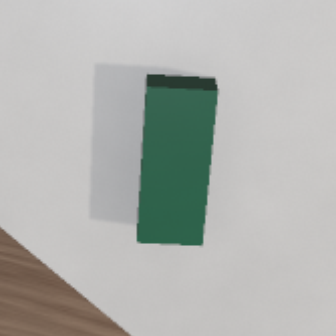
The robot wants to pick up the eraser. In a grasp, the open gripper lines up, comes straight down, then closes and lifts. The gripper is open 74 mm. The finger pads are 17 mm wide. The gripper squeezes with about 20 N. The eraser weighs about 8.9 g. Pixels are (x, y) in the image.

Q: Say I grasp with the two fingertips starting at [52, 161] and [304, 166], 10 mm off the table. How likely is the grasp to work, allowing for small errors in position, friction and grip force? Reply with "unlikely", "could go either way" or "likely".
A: could go either way
